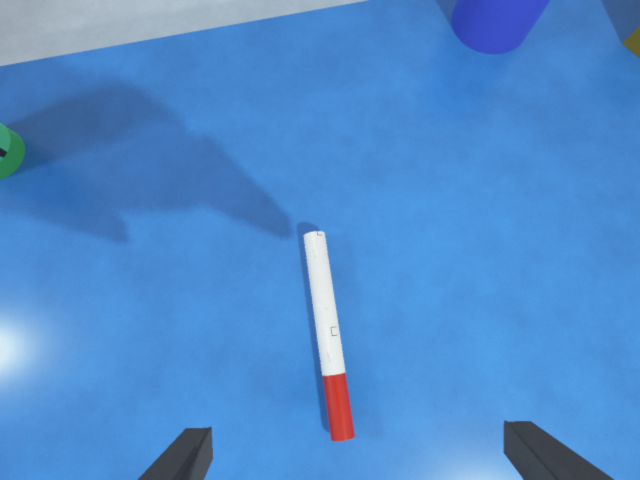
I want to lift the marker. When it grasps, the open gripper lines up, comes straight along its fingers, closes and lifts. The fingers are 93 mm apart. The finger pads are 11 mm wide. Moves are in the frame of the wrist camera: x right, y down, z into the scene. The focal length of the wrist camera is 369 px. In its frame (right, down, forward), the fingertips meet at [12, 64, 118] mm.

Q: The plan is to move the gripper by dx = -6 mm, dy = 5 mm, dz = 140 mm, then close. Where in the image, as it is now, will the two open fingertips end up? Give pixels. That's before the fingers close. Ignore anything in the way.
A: [261, 340] and [394, 337]

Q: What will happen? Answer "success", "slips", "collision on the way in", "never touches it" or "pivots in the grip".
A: success
